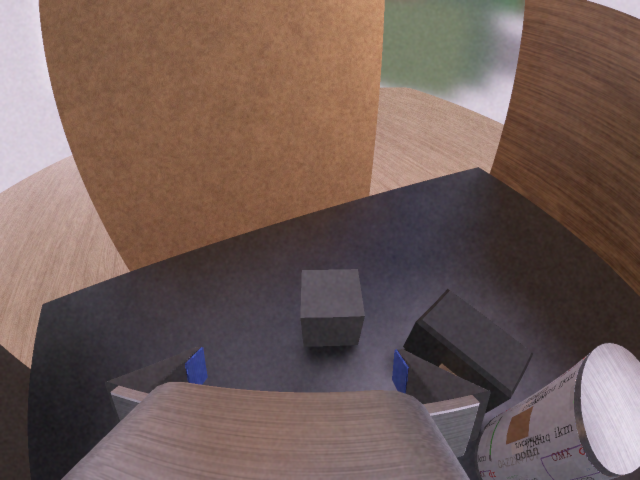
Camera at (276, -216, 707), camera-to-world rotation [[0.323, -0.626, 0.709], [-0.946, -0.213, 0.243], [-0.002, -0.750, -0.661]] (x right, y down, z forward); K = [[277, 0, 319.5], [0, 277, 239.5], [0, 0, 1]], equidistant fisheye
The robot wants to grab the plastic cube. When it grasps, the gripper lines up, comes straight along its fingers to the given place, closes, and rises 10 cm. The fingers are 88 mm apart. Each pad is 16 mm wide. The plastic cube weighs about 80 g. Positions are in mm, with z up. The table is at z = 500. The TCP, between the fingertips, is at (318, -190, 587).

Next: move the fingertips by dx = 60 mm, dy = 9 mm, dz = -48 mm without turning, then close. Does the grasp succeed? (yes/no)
yes

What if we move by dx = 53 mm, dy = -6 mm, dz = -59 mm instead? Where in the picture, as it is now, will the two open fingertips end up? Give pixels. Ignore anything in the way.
(276, 337) and (396, 335)

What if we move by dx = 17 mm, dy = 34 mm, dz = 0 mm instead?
(172, 313) and (332, 318)

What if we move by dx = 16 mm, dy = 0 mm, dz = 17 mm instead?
(211, 318) and (407, 317)

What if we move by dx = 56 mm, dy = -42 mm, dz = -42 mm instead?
(324, 338) and (449, 329)
